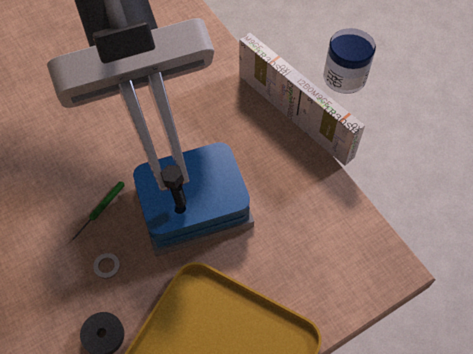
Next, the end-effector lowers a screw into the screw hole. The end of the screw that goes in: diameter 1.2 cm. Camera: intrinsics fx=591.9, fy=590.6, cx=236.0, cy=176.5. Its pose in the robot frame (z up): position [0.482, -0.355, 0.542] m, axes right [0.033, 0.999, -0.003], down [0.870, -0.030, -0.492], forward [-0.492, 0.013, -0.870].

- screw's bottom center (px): (181, 202)
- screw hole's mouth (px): (179, 208)
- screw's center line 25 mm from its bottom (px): (177, 190)
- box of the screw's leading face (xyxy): [175, 197, 186, 207]
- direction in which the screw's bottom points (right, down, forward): [0.07, 0.49, 0.87]
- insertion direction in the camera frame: [0.00, 0.49, 0.87]
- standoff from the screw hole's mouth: 11.3 mm
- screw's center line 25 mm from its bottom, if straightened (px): (178, 190)
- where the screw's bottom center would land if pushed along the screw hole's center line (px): (182, 207)
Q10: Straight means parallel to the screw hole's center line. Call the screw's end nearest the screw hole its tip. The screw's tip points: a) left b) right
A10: b
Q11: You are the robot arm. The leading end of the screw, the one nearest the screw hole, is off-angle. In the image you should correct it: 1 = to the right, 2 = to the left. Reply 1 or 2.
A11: 2
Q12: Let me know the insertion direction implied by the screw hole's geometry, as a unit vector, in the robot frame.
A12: [0.00, 0.00, -1.00]
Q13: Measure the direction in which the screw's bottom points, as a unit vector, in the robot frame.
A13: [0.00, 0.07, -1.00]
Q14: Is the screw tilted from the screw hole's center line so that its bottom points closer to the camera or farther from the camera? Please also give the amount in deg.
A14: 1 degree closer
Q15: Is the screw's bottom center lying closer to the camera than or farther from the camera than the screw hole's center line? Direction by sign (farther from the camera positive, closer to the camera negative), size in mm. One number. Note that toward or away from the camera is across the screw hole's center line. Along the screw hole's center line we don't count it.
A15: 0.3
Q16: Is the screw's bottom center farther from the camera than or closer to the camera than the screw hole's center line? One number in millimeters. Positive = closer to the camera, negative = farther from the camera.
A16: -0.3
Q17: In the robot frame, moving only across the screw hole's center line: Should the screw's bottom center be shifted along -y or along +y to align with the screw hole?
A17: -y
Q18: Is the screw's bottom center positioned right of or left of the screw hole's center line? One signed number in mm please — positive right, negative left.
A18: 2.2
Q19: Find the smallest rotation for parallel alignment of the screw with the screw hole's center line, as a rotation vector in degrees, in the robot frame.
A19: [-4, 0, 0]
